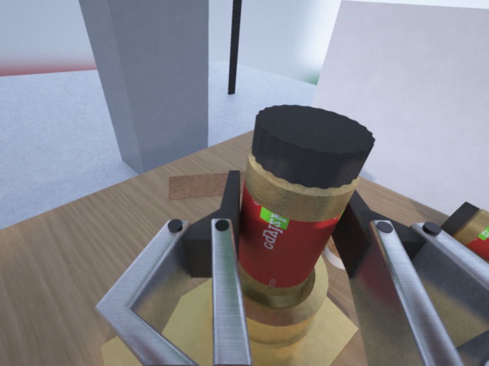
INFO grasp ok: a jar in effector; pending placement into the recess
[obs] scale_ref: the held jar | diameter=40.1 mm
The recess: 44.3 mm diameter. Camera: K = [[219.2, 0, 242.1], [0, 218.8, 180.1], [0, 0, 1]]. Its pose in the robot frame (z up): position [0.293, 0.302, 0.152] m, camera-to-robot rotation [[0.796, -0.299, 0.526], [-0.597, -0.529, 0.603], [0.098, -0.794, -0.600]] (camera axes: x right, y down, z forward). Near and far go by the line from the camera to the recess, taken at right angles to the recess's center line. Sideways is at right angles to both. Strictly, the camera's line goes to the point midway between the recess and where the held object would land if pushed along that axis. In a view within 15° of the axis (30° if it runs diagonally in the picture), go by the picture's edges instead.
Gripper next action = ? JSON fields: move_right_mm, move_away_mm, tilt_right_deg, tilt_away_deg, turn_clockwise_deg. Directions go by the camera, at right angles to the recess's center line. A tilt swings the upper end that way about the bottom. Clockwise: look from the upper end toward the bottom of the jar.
{"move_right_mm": 0.1, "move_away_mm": -0.2, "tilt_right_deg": 0, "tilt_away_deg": 0, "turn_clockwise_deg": 0}

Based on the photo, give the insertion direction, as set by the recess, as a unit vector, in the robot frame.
[0.00, 0.00, -1.00]

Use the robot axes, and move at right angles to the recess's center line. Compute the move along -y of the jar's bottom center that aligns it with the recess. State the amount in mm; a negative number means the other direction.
0.2

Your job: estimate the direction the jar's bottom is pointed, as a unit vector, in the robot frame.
[0.00, 0.00, -1.00]

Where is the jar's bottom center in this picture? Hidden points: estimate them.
x=271, y=260

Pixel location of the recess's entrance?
x=270, y=262

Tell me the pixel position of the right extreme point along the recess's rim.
x=311, y=278

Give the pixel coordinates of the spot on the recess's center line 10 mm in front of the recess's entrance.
x=274, y=251

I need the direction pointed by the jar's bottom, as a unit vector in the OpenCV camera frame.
[-0.10, 0.79, 0.60]

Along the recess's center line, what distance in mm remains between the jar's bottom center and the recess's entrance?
1.8 mm

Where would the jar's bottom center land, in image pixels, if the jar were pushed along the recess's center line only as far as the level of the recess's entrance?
x=270, y=262

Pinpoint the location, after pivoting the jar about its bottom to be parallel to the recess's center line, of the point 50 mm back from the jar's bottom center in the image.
x=293, y=189

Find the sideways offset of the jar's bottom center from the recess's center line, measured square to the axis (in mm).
0.2 mm
